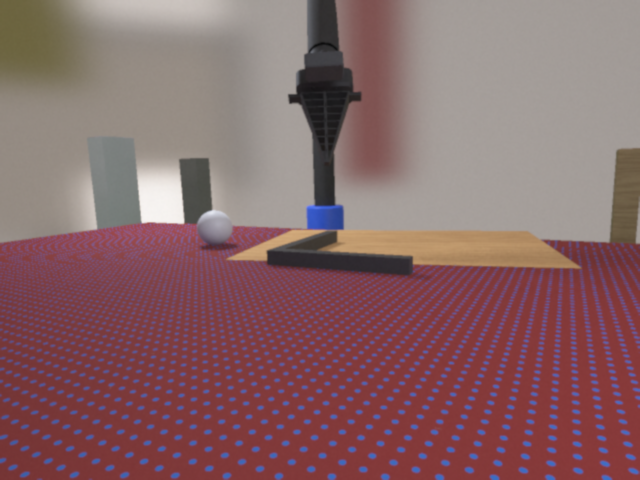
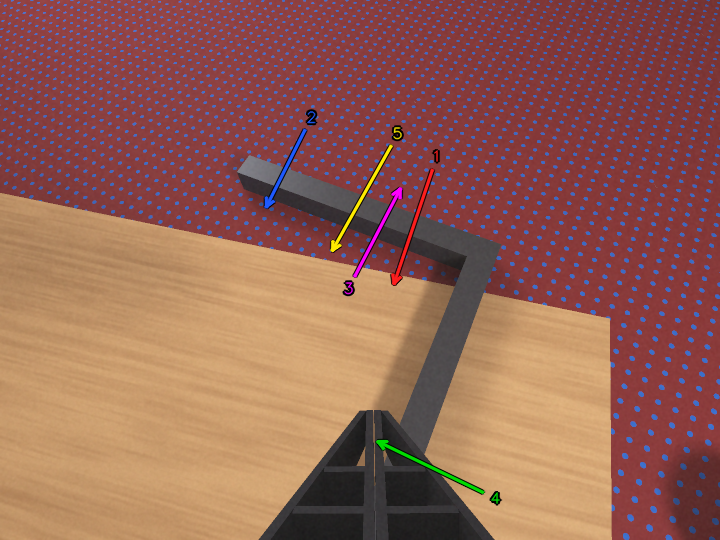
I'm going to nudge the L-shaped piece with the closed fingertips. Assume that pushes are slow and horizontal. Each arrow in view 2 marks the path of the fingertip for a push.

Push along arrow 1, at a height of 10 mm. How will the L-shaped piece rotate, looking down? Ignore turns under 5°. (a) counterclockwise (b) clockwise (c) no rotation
c
